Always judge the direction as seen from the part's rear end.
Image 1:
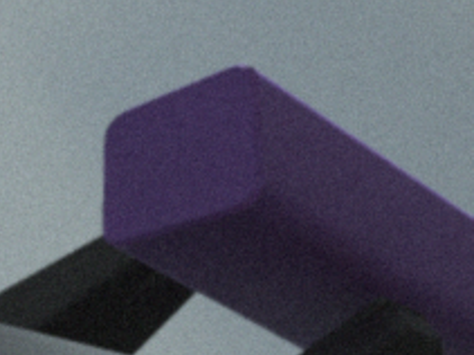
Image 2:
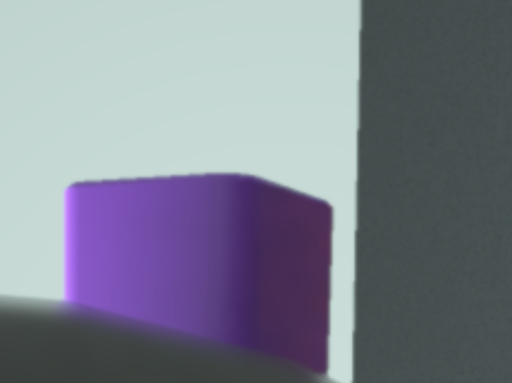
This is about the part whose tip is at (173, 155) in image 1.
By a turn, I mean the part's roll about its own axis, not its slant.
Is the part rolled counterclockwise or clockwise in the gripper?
counterclockwise
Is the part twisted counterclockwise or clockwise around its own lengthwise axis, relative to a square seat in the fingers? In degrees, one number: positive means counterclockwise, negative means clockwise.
27
